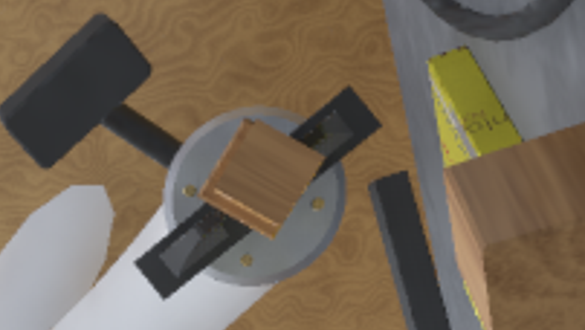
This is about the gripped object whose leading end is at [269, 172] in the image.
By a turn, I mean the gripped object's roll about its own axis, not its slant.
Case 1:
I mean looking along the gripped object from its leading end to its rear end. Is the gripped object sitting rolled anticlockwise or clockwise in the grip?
Anticlockwise
